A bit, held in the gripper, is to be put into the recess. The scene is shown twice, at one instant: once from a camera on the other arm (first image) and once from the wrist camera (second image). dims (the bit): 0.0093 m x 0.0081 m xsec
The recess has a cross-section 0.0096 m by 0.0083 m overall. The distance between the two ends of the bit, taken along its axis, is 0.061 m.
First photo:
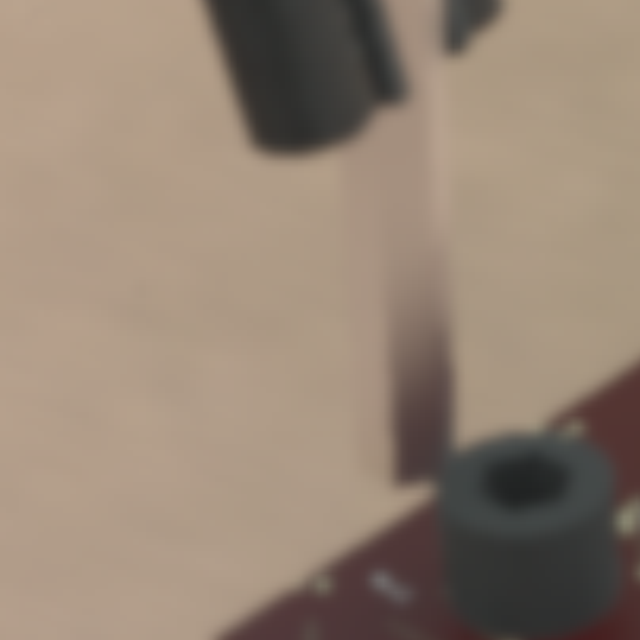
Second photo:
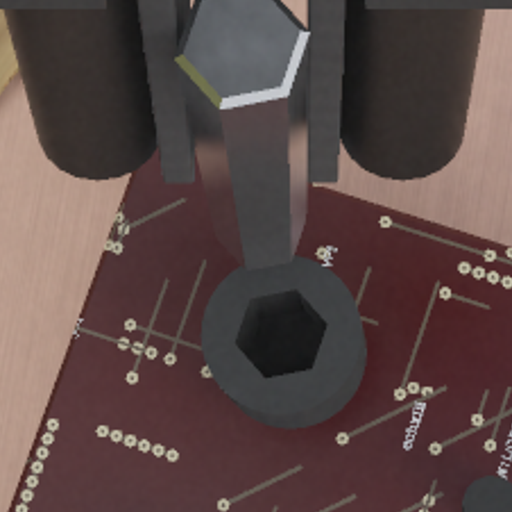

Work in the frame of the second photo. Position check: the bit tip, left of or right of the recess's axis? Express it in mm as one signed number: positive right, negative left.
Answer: -2.0
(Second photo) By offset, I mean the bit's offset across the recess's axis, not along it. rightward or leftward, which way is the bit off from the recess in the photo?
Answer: leftward
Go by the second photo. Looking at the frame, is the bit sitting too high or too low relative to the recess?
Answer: Too high
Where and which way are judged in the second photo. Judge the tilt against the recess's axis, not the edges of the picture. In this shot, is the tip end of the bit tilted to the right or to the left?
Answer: It's tilted to the left.
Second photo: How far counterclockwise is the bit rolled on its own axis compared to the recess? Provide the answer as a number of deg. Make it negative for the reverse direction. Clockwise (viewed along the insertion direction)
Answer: +0.6
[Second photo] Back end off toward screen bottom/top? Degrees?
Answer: Toward screen bottom, 1.6°
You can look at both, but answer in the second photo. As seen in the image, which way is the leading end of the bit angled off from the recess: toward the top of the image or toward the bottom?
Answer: top
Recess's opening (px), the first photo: x=524, y=481
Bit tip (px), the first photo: x=408, y=466
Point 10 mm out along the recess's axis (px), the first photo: x=515, y=389
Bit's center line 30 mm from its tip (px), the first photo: x=393, y=165
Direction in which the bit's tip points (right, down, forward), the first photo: [-0.03, 0.82, 0.57]
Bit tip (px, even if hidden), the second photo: x=261, y=229
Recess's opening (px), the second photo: x=281, y=333
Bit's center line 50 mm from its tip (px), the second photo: x=246, y=88
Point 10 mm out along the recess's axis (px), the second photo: x=271, y=315
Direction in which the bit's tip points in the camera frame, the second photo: [0.00, 0.12, 0.99]
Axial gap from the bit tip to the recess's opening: 0.4 mm
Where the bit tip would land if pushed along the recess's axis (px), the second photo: x=261, y=230
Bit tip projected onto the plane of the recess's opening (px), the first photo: x=408, y=470
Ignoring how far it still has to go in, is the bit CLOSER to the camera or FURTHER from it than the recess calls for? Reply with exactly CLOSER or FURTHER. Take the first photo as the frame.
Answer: FURTHER
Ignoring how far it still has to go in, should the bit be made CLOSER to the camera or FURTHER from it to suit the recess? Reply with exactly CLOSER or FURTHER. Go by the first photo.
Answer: CLOSER
